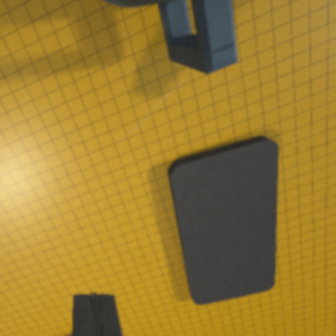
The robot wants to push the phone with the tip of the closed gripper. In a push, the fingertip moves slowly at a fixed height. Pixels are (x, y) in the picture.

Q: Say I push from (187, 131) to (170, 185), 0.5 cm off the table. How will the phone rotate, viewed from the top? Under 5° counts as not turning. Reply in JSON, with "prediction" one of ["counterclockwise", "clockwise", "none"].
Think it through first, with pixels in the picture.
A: In the picture, it goes mostly down.
The center of mass is at (226, 233).
The push's line passes left of the center of mass.
Pushing down, left of the center of mass, turns it counterclockwise.
Answer: {"prediction": "counterclockwise"}
